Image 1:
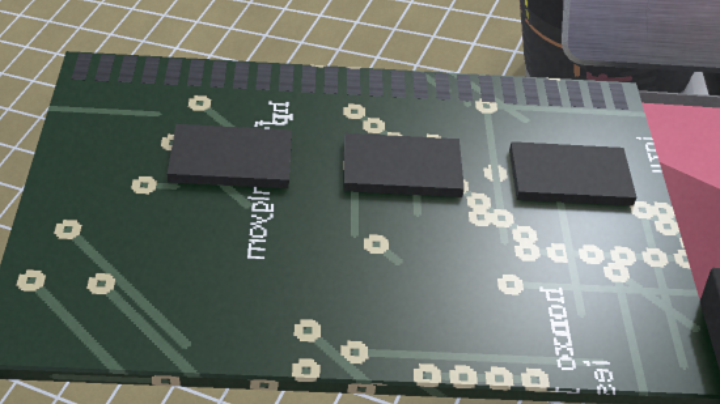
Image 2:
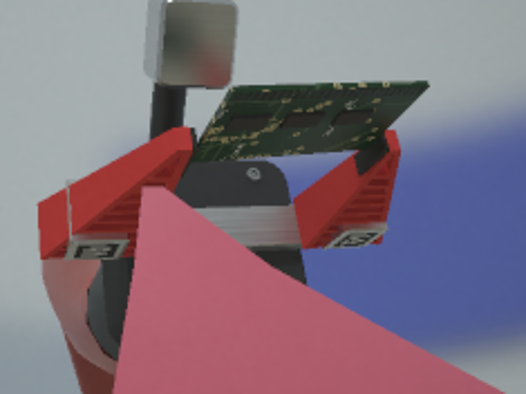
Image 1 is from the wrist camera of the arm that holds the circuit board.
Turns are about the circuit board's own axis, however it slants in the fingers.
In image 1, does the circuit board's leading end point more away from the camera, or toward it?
away
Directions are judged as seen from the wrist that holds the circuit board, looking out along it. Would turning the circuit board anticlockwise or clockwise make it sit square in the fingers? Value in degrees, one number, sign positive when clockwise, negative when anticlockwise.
-4
